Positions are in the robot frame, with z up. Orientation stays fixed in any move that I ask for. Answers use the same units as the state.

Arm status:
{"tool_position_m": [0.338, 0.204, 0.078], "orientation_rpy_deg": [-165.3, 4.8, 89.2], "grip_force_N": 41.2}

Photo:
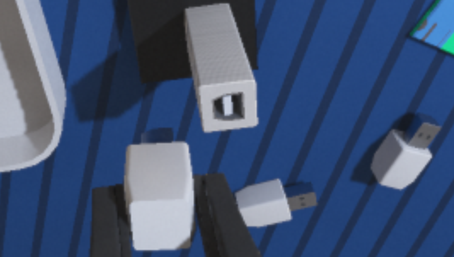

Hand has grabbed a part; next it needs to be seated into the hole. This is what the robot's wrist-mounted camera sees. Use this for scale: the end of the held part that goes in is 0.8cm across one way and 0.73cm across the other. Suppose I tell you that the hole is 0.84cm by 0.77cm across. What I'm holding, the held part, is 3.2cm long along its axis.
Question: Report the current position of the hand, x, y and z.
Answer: [0.338, 0.204, 0.078]
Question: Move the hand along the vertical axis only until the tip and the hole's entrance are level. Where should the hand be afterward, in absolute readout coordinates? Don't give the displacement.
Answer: [0.338, 0.204, 0.049]
